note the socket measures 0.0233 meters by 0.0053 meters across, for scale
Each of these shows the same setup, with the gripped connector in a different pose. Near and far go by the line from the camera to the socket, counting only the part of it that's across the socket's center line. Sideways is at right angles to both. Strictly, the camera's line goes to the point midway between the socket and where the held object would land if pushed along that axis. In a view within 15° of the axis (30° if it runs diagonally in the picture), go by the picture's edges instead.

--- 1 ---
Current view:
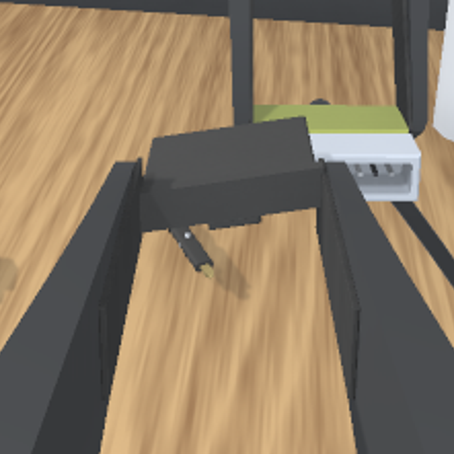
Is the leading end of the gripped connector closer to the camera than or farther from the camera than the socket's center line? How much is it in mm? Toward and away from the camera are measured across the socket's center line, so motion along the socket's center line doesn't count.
10.4 mm closer
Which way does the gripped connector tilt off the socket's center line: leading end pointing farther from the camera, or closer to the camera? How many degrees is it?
0 degrees
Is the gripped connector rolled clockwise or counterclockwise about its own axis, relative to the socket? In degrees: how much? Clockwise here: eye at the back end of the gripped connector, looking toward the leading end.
9 degrees counterclockwise
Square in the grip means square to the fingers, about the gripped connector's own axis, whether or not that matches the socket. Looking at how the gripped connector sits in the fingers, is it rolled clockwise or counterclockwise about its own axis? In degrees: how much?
9 degrees counterclockwise
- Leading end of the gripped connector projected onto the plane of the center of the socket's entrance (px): [231, 131]
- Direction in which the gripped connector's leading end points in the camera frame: [-0.03, -0.28, 0.96]
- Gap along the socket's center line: 4.0 mm

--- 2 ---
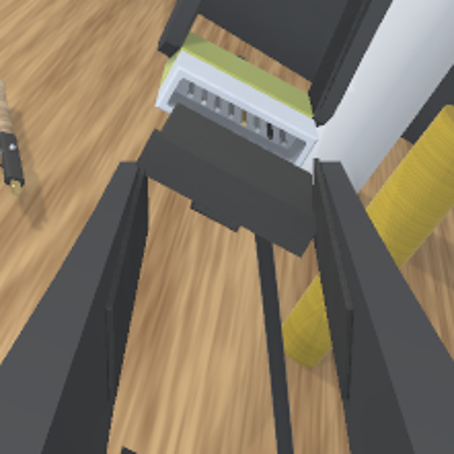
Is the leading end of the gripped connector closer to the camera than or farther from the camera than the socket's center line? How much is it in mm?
0.0 mm
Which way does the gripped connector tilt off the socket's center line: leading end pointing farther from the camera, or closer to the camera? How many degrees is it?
7 degrees farther
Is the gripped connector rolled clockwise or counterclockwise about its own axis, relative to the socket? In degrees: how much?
1 degree counterclockwise
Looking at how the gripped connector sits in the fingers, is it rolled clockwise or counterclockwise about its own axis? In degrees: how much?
28 degrees clockwise
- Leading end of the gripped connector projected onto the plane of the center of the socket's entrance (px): [237, 123]
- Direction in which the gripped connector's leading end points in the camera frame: [0.05, -0.16, 0.99]
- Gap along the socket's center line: 11.3 mm

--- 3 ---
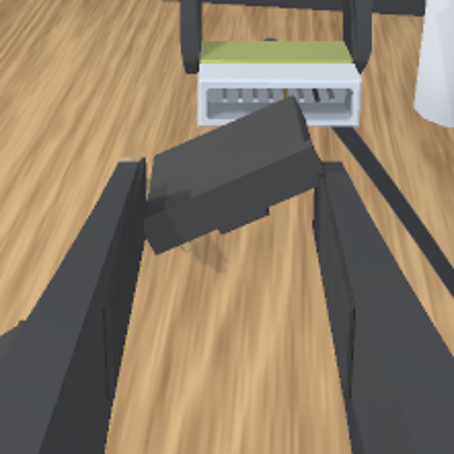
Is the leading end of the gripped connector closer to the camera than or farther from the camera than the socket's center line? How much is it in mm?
1.0 mm farther
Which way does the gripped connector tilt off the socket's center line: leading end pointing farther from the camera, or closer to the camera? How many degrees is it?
2 degrees closer
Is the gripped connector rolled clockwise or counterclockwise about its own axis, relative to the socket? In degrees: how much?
25 degrees counterclockwise
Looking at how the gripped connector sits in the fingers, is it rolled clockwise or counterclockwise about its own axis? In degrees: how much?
25 degrees counterclockwise
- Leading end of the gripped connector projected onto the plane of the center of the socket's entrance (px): [229, 114]
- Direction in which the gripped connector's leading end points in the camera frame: [-0.05, -0.31, 0.95]
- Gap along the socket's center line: 10.1 mm

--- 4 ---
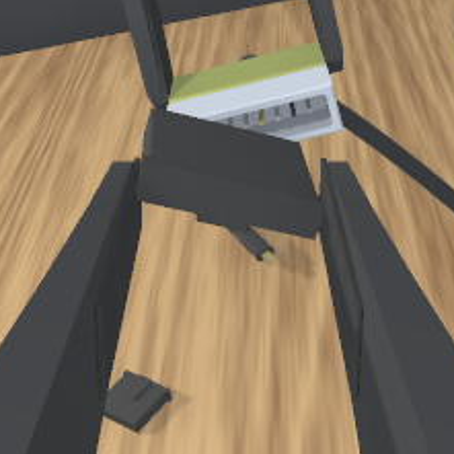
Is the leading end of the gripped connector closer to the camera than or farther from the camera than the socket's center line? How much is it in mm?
0.9 mm farther
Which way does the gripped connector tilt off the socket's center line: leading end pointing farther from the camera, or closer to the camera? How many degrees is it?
2 degrees closer
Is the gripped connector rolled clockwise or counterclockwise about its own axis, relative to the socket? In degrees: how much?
31 degrees clockwise
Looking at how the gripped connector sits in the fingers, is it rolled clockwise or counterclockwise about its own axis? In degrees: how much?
16 degrees clockwise
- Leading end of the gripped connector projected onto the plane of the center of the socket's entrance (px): [222, 134]
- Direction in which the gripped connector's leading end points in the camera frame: [-0.09, -0.30, 0.95]
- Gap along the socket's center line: 1.9 mm

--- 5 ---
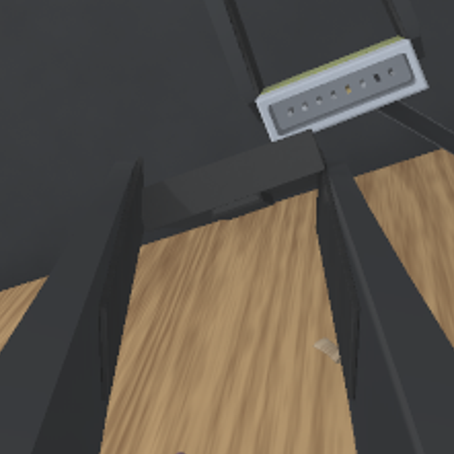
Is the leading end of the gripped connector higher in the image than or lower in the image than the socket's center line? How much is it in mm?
13.5 mm lower
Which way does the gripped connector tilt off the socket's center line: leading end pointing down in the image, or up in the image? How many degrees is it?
15 degrees down
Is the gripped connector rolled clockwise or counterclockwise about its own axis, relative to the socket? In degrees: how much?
2 degrees clockwise
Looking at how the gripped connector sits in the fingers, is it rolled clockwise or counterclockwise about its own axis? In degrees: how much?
18 degrees counterclockwise
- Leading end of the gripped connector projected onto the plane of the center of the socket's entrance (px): [258, 178]
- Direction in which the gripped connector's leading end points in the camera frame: [0.17, 0.22, 0.96]
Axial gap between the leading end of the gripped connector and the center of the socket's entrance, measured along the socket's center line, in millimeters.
Hard to tell when looking along the axis: roughly 4 to 18 mm. A side view would settle it.

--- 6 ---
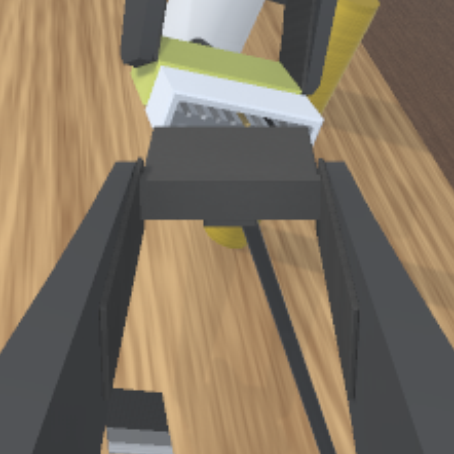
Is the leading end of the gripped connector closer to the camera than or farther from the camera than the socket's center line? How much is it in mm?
2.0 mm closer
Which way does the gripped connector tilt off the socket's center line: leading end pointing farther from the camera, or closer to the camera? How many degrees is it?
15 degrees farther
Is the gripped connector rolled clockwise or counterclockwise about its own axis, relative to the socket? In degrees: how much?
19 degrees counterclockwise
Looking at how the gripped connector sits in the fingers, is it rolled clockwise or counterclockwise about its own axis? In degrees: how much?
0 degrees
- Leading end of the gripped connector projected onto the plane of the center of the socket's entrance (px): [223, 127]
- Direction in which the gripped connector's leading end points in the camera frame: [-0.03, -0.28, 0.96]
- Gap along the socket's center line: 4.1 mm

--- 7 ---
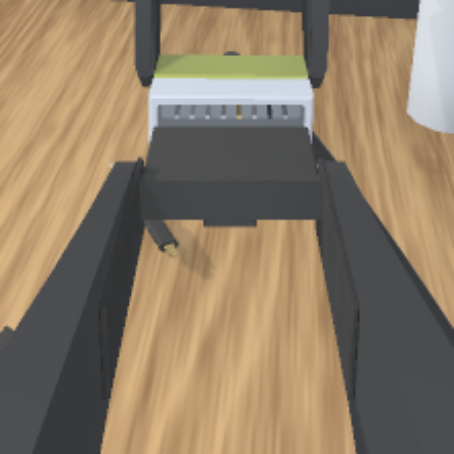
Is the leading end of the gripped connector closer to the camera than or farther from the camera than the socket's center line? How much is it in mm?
0.0 mm
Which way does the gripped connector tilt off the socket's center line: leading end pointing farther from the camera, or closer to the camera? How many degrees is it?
0 degrees
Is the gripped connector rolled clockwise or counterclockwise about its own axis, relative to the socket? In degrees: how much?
0 degrees
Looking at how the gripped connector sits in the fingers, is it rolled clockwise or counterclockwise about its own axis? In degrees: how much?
0 degrees
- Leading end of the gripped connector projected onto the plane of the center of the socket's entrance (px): [231, 120]
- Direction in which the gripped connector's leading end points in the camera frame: [-0.03, -0.28, 0.96]
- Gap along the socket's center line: 8.5 mm

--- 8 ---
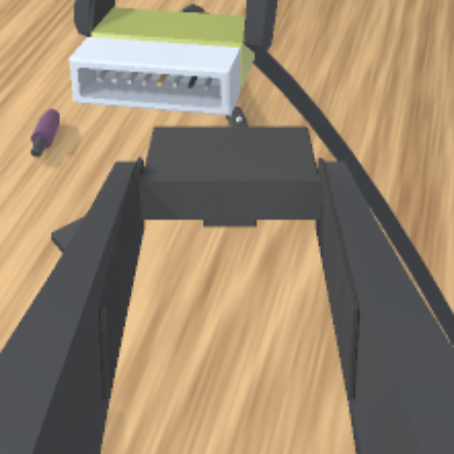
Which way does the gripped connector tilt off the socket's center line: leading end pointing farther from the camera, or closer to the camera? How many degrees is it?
12 degrees farther
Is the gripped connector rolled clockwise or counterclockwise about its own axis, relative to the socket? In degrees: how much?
1 degree clockwise
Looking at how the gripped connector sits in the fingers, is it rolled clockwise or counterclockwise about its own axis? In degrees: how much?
0 degrees
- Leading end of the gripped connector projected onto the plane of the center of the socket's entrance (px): [240, 116]
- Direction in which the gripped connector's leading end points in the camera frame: [-0.03, -0.28, 0.96]
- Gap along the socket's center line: 7.6 mm
